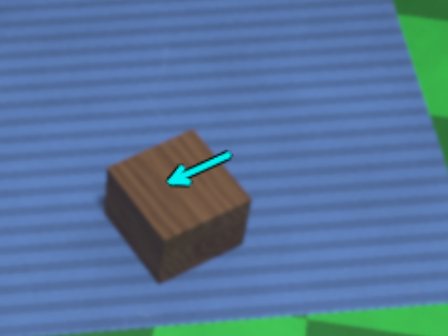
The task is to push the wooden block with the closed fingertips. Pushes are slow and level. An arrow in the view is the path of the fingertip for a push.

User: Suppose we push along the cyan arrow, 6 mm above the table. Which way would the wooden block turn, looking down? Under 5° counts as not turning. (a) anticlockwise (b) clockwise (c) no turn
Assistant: a
